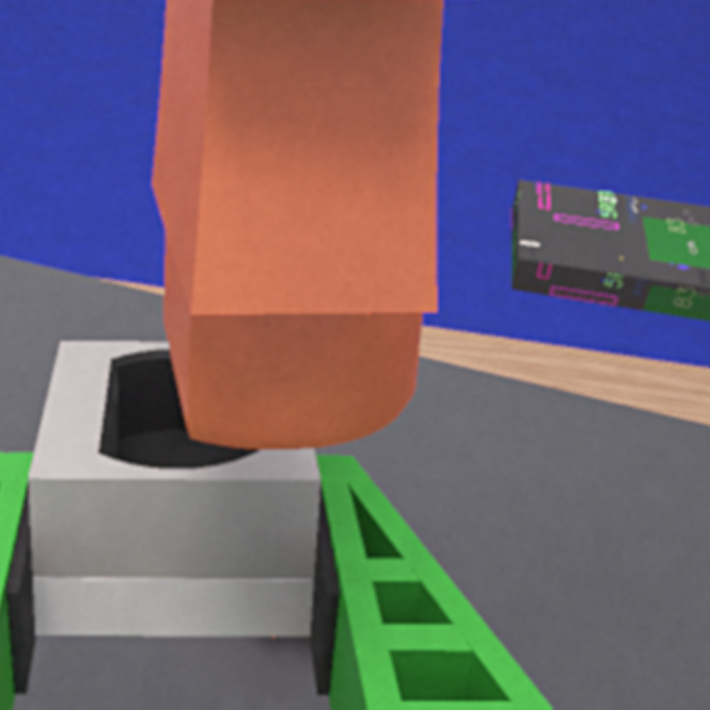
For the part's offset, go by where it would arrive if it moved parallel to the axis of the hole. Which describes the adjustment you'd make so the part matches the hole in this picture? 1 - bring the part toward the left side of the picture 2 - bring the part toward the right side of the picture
1

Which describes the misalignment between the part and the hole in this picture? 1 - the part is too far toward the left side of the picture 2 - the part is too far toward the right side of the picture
2

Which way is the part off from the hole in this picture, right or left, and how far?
Right, 9.1 mm

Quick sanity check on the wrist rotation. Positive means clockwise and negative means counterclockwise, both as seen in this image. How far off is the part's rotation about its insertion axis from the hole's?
-6°

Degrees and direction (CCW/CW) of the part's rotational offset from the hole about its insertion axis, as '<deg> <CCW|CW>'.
6 CCW

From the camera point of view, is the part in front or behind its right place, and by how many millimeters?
In front, 39.7 mm

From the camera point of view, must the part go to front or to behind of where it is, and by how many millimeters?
To behind, 39.7 mm

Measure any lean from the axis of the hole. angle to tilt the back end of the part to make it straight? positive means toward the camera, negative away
+5°

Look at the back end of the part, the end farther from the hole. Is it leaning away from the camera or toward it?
Away

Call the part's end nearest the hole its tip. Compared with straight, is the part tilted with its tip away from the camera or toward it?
It's tilted with its tip toward the camera.
